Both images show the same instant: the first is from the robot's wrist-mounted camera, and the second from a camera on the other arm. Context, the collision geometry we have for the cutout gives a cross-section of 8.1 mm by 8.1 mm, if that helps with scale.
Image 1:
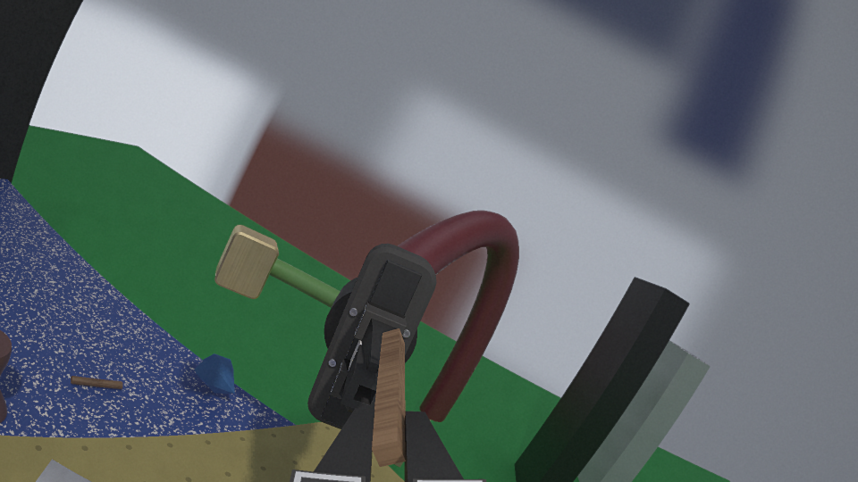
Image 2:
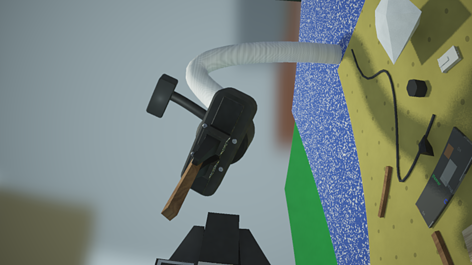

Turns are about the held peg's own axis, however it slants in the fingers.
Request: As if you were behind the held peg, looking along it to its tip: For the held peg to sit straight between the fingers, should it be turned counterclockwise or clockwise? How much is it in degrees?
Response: Clockwise, 21°
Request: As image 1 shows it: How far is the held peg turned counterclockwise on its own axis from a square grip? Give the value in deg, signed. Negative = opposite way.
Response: 21
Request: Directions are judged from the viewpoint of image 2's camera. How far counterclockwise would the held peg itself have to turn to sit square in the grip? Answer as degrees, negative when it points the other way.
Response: 21
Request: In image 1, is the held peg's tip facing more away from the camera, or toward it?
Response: Away
